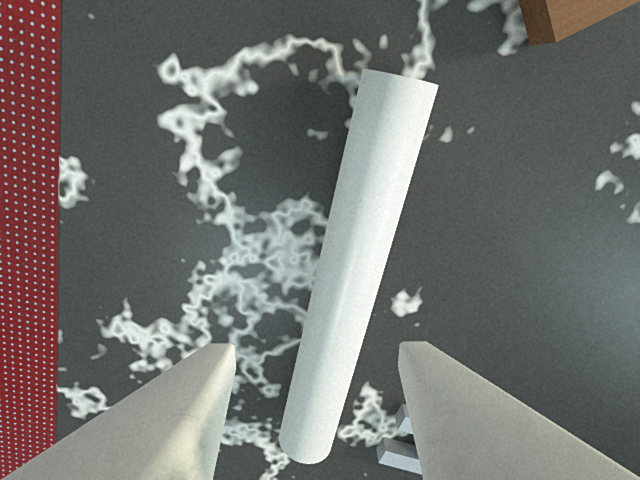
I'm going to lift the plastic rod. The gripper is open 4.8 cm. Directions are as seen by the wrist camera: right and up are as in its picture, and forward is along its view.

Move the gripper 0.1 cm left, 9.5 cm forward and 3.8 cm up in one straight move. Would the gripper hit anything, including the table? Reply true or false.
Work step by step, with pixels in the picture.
Path of the gripper's tip: [317, 355] to [316, 231]
Height above the table: 10.7 cm to 0.5 cm
After 7.6 cm, a finger hits the plastic rod at [368, 245].
Answer: true

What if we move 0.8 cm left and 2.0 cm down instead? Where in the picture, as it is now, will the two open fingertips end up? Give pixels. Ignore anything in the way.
[208, 423] and [372, 421]

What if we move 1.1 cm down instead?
[235, 393] and [398, 391]

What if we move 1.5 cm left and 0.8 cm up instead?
[185, 329] and [349, 328]

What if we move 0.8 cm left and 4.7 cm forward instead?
[239, 323] and [357, 322]
